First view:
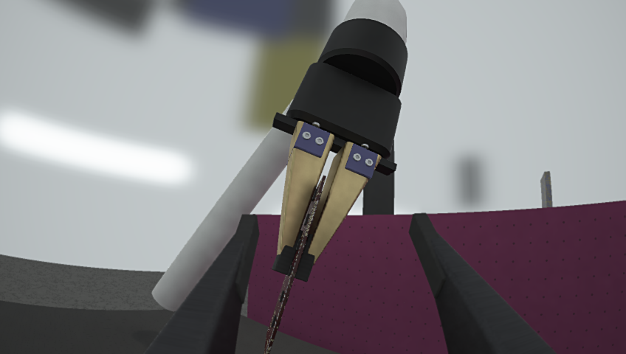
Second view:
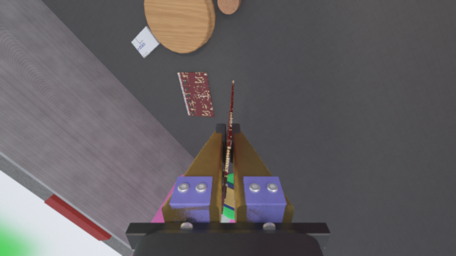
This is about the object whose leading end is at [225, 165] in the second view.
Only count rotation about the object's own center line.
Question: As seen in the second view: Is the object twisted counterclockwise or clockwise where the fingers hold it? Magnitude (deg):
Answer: 2 deg clockwise
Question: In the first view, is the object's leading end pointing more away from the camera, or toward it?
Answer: Toward
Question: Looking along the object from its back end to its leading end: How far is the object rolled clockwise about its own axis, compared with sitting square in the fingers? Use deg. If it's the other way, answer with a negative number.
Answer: 2
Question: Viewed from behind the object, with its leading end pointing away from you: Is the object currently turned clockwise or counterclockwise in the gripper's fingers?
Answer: Clockwise
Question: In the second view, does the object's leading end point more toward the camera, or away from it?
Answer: Away
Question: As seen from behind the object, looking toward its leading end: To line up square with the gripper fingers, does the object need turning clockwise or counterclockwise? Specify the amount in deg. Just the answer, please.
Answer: 2 deg counterclockwise
